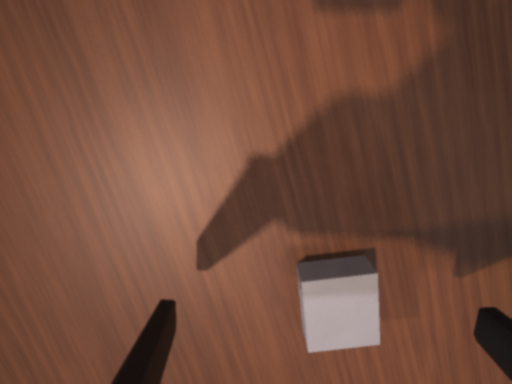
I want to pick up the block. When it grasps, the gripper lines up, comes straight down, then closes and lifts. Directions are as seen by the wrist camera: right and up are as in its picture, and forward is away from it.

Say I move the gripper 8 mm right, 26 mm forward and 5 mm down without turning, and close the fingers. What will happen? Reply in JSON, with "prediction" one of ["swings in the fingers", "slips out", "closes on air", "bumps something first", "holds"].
{"prediction": "holds"}

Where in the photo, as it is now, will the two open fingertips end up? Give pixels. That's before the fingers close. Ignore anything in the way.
(212, 304) and (456, 310)

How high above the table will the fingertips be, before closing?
5 mm

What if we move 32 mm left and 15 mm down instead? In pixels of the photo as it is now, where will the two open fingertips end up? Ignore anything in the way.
(76, 362) and (377, 368)

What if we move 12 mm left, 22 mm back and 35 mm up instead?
(108, 207) and (479, 218)

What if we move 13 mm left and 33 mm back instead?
(87, 364) and (506, 372)

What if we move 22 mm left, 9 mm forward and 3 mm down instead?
(119, 314) and (398, 321)
